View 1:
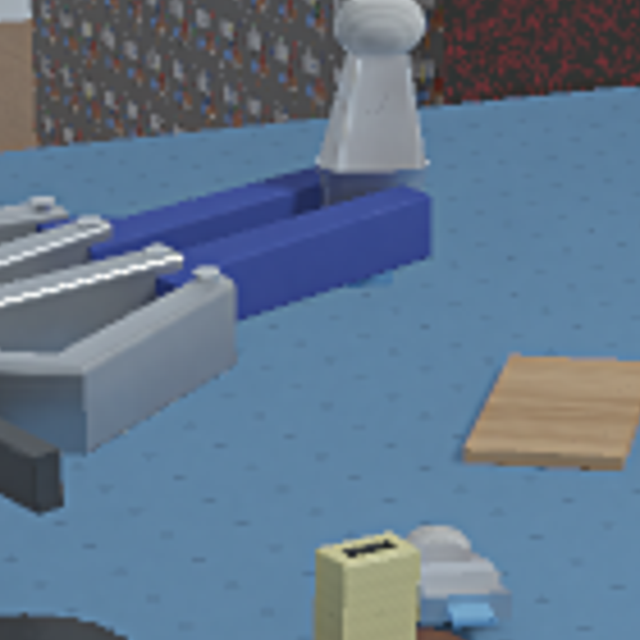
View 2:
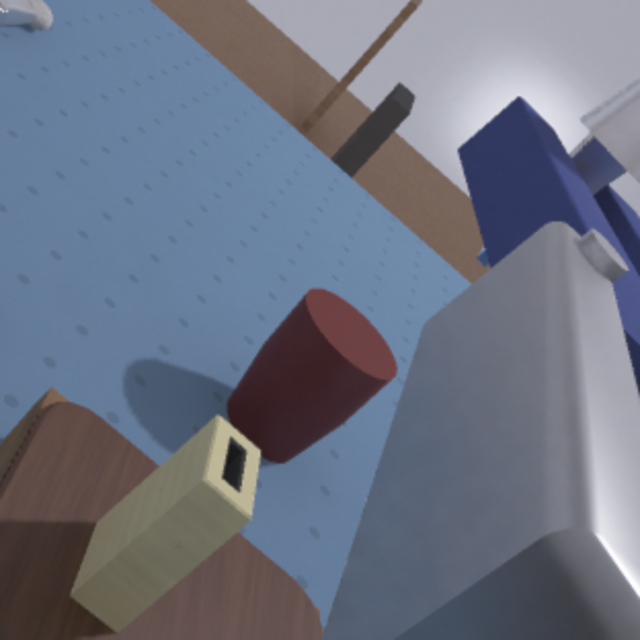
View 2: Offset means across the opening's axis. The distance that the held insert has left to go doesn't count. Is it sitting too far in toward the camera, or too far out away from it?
Too far in toward the camera

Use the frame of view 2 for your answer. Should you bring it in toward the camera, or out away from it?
Out away from it

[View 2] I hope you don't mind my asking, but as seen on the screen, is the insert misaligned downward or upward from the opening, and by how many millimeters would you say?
Downward, 1.1 mm

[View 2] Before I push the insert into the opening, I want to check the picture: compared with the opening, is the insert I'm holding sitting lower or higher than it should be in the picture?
lower
